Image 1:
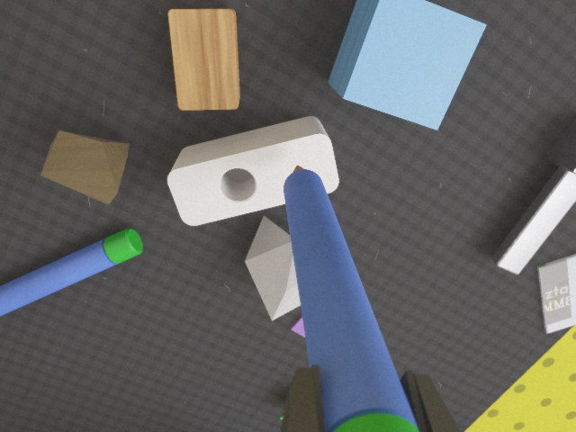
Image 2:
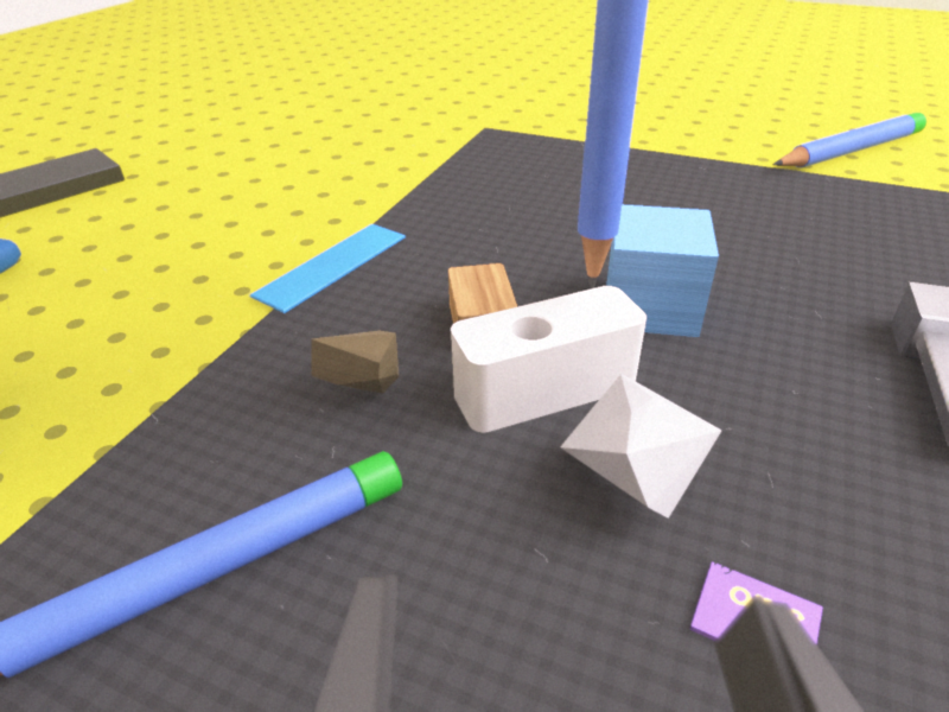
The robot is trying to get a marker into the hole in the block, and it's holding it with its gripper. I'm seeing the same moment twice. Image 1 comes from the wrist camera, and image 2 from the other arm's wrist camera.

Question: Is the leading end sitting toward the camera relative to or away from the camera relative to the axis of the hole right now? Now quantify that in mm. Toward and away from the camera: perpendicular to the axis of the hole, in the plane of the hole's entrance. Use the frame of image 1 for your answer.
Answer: Toward, 9.8 mm
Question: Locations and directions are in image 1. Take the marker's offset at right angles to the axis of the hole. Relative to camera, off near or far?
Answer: Near
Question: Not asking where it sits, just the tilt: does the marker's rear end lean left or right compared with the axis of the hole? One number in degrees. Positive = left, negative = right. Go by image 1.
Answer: 0
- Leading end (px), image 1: (297, 166)
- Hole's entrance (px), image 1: (237, 185)
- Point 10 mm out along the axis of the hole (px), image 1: (236, 194)
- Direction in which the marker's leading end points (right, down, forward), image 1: [-0.07, -0.42, 0.91]
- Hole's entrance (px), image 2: (531, 326)
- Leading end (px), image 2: (591, 287)
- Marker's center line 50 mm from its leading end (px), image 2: (605, 162)
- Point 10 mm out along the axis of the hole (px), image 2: (532, 304)
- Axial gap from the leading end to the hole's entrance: 7.9 mm
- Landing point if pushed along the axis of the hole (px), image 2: (589, 304)
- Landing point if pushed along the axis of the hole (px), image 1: (296, 161)
